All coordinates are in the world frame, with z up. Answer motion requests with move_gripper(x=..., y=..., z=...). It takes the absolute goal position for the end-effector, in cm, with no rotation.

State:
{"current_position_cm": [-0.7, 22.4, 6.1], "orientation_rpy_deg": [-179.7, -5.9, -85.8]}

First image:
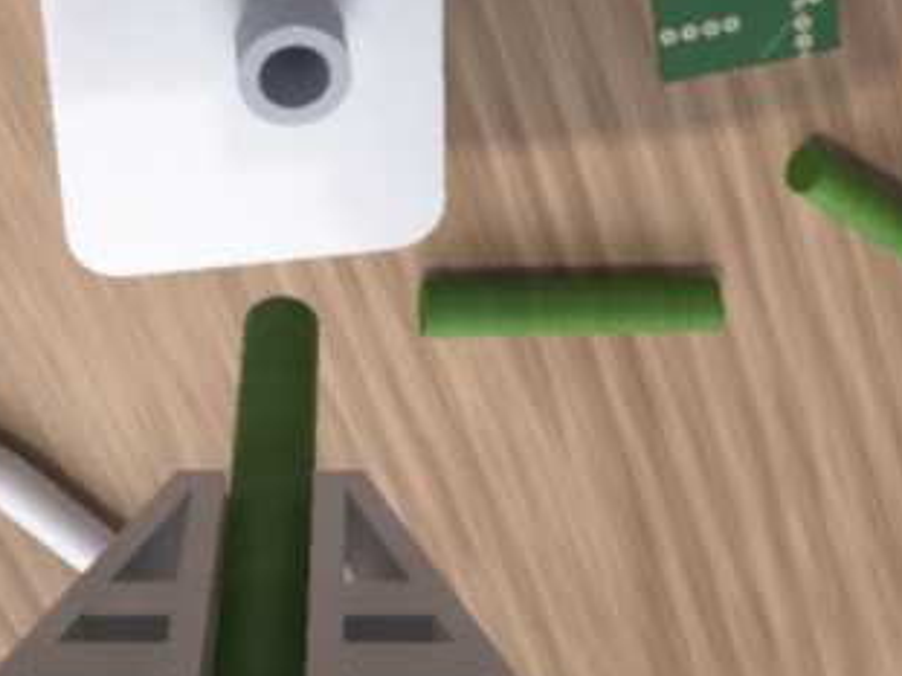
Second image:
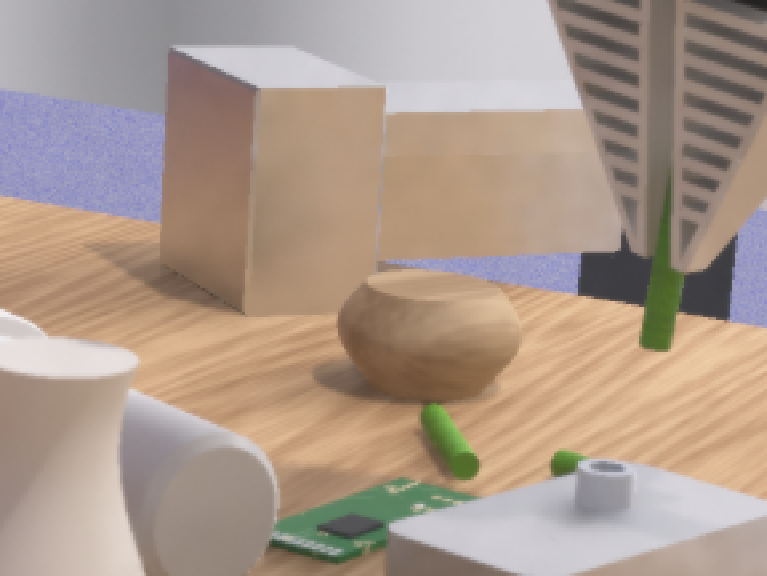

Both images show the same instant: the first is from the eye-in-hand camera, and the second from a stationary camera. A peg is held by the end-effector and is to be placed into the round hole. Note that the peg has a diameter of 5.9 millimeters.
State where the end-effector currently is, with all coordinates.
[-0.7, 22.4, 6.1]
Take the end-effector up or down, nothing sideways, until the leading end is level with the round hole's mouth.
move_gripper(x=-0.7, y=22.4, z=3.9)
